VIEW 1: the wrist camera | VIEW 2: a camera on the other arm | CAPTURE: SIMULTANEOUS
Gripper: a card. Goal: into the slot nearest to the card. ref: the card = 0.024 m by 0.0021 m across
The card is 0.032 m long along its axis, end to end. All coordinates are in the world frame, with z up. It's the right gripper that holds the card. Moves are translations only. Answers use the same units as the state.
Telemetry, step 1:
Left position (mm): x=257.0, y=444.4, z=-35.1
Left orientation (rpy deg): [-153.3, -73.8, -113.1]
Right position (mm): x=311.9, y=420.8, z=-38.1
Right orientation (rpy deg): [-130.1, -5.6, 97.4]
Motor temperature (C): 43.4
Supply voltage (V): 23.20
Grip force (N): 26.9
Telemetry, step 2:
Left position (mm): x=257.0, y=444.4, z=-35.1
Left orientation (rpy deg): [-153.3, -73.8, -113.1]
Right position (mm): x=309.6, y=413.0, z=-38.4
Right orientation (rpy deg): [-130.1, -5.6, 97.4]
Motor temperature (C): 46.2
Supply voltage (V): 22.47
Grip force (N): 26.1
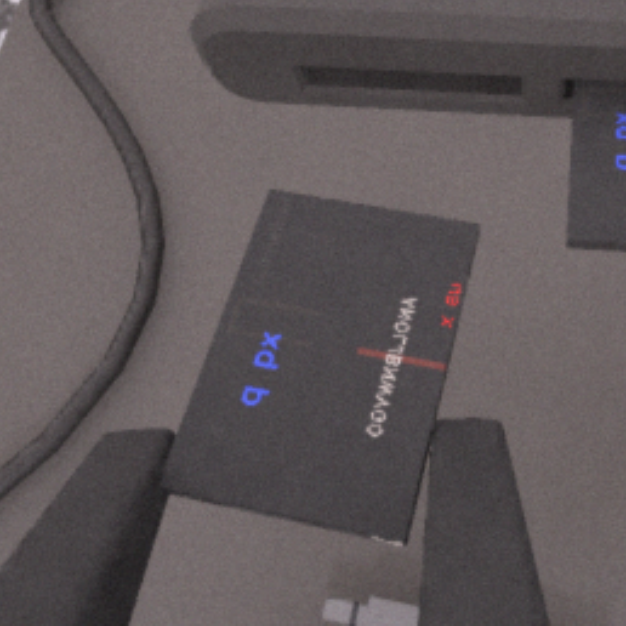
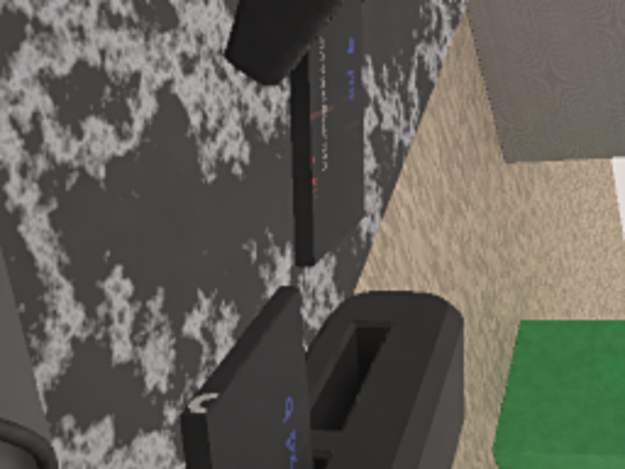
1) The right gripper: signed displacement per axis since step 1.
x=-2.3, y=-7.8, z=-0.3

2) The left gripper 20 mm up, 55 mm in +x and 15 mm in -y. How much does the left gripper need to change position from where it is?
x=55.0, y=-15.0, z=20.0

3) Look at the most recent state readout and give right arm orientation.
[-130.1, -5.6, 97.4]
